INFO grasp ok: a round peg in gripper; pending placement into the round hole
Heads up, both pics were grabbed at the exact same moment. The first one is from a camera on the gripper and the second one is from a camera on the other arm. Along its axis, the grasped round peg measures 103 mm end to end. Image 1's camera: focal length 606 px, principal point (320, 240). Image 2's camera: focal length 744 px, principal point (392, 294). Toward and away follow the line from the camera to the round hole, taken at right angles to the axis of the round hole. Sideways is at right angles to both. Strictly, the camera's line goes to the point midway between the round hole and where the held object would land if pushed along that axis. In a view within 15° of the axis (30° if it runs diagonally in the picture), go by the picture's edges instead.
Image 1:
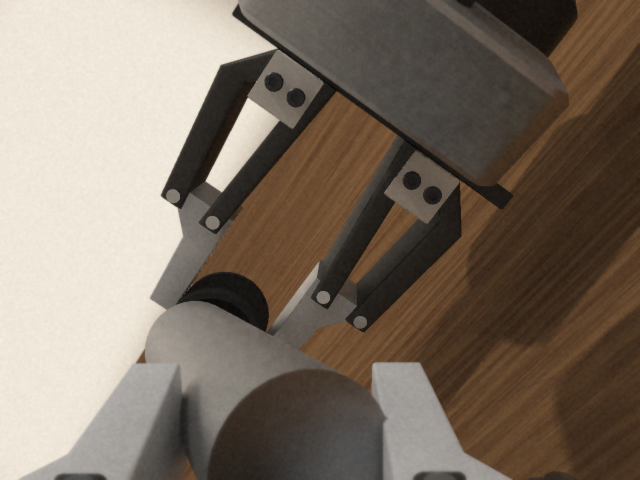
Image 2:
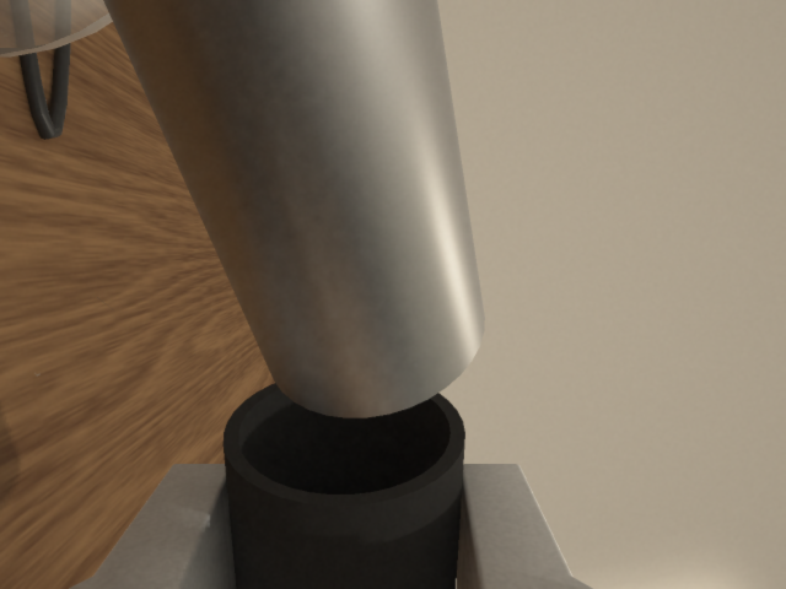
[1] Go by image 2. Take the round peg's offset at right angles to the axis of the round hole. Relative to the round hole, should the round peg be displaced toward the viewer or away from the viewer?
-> Away from the viewer
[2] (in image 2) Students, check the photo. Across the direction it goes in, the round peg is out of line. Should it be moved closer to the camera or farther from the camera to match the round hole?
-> Farther
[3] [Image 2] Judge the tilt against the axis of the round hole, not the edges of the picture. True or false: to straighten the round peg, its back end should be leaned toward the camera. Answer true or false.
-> false
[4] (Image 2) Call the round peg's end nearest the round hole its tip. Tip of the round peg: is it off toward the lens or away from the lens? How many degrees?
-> Away from the lens, 18°
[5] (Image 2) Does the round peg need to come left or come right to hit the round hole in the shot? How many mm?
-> Left, 4.0 mm
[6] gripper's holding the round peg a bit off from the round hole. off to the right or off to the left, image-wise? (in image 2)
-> to the right
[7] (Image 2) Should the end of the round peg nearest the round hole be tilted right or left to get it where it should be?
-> left
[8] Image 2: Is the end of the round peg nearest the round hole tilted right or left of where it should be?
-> right
